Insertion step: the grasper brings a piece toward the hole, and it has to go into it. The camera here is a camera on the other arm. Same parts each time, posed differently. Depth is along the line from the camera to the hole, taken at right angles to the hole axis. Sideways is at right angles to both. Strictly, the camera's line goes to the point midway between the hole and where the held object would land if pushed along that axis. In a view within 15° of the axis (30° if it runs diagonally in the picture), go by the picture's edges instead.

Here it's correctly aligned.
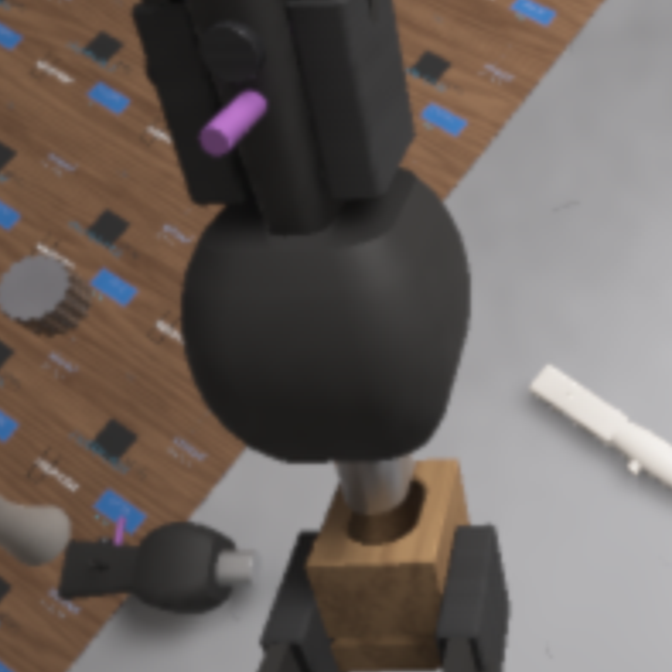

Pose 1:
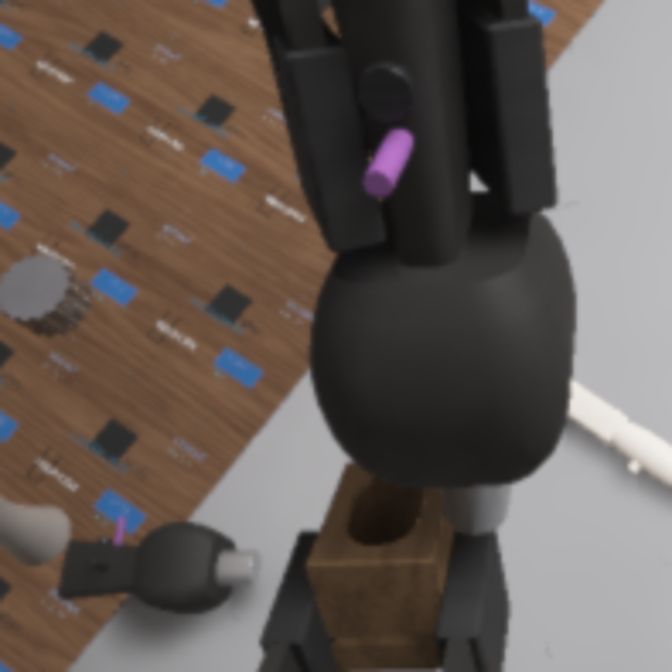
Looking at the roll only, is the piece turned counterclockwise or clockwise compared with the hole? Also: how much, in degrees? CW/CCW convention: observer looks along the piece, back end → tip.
0 degrees

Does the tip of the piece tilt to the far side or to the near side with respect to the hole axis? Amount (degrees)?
Far side, 1 degree

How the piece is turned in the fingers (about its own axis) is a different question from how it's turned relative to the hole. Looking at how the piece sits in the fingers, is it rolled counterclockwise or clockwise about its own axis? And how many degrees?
Clockwise, 24 degrees

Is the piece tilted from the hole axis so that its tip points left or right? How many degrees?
0 degrees

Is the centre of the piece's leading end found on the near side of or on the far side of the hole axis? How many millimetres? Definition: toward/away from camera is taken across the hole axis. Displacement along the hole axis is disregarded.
Near side, 4.8 mm

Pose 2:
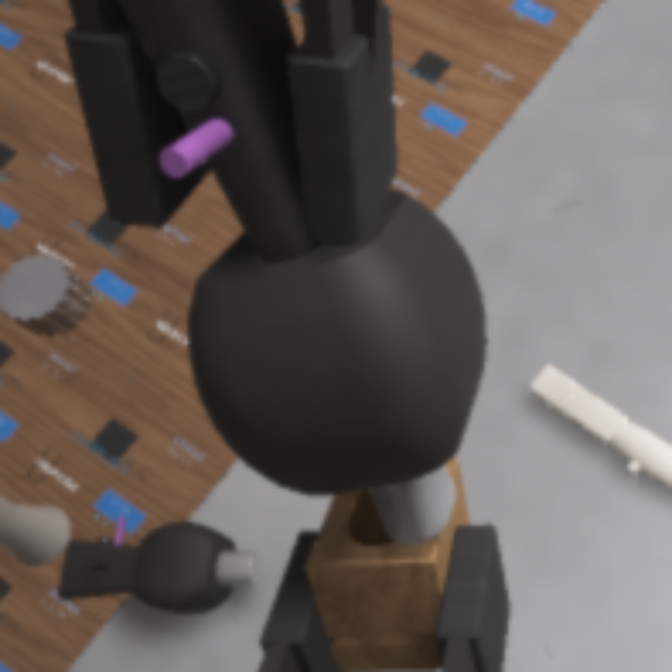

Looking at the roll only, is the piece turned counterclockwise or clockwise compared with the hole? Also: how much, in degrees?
Clockwise, 1 degree

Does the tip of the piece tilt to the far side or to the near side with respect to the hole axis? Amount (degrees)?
Near side, 8 degrees

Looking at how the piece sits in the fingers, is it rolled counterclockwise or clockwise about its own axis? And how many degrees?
Clockwise, 1 degree

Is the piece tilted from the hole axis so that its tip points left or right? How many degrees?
Right, 9 degrees

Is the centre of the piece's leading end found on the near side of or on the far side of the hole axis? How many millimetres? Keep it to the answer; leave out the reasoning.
Near side, 6.2 mm

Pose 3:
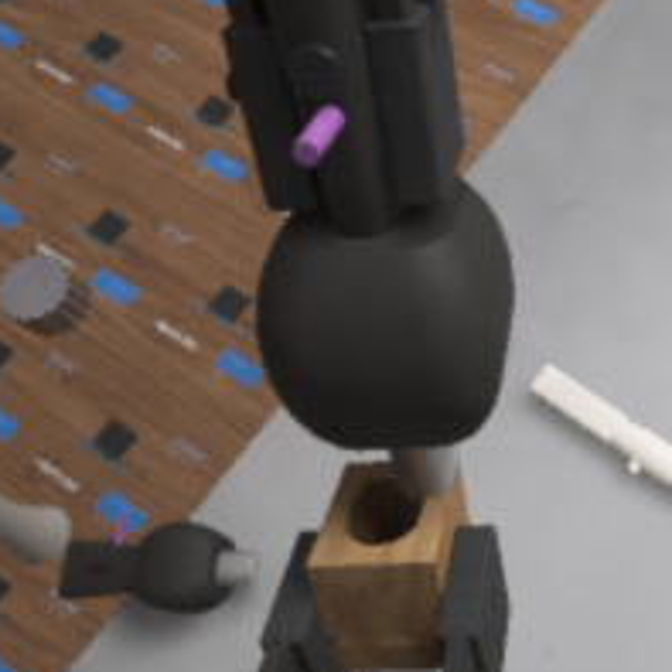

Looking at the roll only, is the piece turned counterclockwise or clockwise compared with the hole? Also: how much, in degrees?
Counterclockwise, 1 degree

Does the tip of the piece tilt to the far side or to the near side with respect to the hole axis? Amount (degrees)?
0 degrees

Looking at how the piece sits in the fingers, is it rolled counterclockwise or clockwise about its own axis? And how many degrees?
0 degrees

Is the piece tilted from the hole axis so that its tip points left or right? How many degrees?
0 degrees

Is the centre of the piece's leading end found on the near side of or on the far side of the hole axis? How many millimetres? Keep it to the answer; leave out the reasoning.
Far side, 6.1 mm
